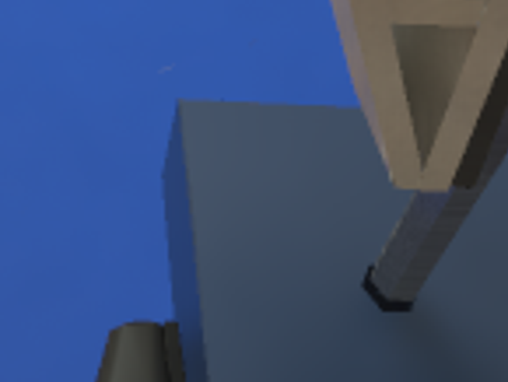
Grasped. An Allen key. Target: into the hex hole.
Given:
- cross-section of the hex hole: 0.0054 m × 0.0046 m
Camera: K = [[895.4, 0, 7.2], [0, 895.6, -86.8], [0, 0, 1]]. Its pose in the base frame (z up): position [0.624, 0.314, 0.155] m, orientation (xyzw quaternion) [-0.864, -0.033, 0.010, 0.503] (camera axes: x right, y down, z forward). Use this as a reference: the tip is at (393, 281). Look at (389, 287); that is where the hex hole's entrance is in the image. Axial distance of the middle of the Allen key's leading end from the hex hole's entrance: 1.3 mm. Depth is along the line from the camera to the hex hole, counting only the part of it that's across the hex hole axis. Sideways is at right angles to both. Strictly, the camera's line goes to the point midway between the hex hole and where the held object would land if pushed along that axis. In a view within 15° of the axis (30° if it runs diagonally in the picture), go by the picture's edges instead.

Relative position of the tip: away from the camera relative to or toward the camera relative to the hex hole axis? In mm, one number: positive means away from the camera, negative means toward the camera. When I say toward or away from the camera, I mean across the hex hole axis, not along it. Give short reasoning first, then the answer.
Tip at (393, 281), hex hole at (389, 287)
Gap along the axis ≈ 1.3 mm
Pushed straight in, it lands at (389, 287)
Its miss has a component of 0.0 px away from the camera
Scale that way ≈ 8.8 px/mm
Offset = 0.0 / 8.8 = 0.0 mm
=> 0.0
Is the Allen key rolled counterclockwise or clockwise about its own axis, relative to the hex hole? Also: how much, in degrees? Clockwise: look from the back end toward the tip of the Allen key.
0°
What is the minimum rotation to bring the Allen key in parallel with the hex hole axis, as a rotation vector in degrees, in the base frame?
[0, 0, 0]
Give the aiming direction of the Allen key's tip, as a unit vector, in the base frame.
[0.00, 0.20, -0.98]
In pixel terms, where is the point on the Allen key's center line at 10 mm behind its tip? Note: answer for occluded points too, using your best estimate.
(426, 226)
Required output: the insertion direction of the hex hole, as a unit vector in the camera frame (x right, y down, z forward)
[0.00, 0.75, 0.66]
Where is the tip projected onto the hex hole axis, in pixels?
(393, 281)
